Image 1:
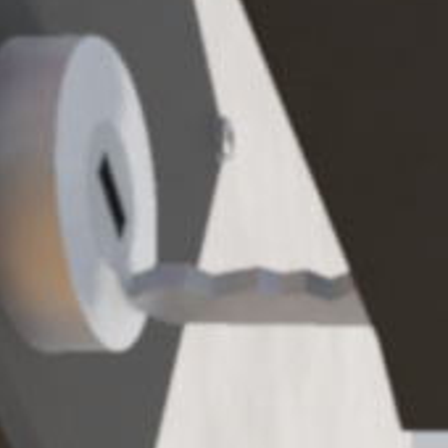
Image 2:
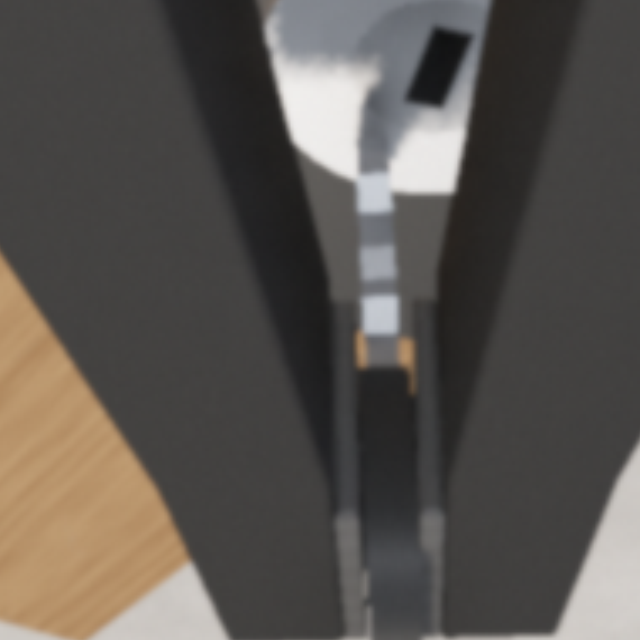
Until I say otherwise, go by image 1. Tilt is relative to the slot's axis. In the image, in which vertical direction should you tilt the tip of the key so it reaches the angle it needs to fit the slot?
Down
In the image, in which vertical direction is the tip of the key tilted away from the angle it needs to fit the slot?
Up
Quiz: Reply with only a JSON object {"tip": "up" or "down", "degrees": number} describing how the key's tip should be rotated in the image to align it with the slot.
{"tip": "down", "degrees": 2.0}
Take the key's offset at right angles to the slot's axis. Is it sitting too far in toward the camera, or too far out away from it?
Too far out away from it
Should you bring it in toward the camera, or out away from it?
In toward the camera
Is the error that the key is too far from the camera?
Yes
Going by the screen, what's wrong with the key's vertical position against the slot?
It's low
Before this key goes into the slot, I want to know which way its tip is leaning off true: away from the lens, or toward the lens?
Toward the lens
